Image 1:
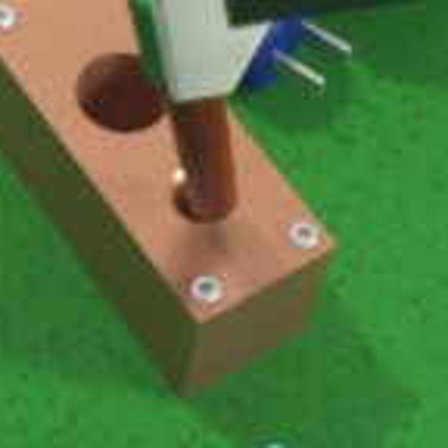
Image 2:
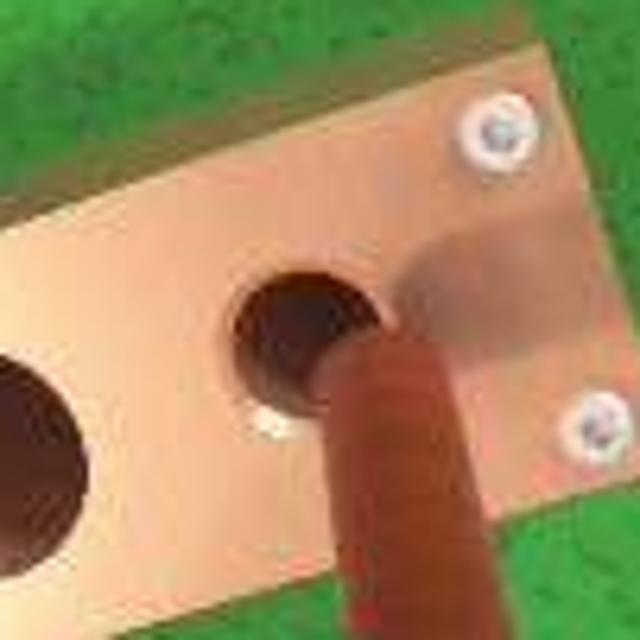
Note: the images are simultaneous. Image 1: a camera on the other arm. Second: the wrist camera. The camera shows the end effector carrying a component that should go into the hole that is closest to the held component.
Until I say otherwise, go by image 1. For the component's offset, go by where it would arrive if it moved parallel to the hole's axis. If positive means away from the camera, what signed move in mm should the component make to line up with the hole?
+6 mm
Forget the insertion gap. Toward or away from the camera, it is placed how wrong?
Too much toward the camera
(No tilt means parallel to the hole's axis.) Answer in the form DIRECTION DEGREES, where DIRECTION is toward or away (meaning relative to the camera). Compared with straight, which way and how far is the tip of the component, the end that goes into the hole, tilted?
away 12
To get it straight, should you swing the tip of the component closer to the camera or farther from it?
closer
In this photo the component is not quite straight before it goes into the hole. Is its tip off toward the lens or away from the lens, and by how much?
Away from the lens, 12°
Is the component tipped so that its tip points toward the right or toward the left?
Its tip points toward the right.
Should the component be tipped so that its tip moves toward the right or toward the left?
Its tip should move toward the left.
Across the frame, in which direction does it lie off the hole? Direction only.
right
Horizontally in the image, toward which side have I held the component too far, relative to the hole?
The right.
